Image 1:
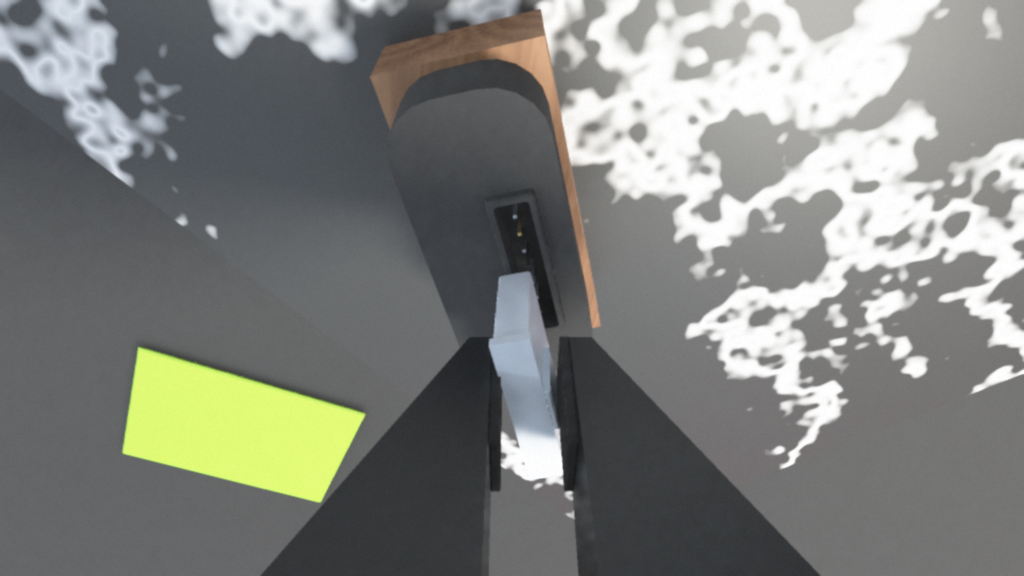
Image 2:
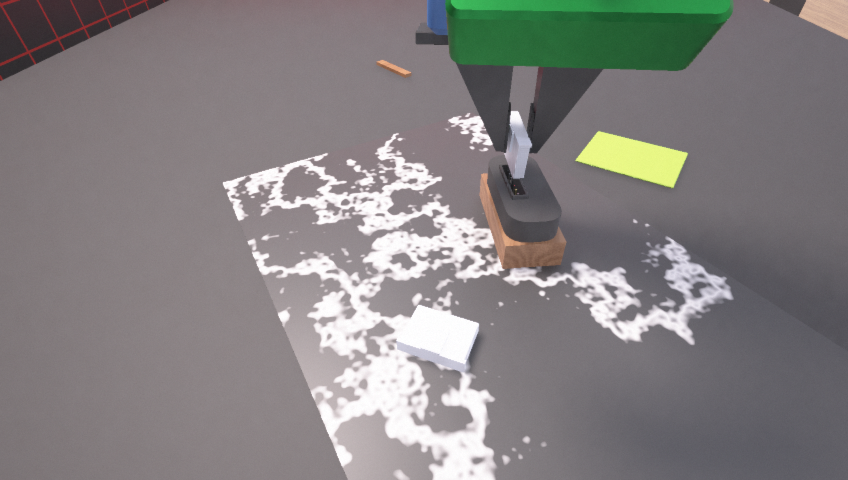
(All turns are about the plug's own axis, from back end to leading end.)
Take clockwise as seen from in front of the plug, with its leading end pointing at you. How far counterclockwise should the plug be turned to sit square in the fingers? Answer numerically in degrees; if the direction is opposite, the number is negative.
13
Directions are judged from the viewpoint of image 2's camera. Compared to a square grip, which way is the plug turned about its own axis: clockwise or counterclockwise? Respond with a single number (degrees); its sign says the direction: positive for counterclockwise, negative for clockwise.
13
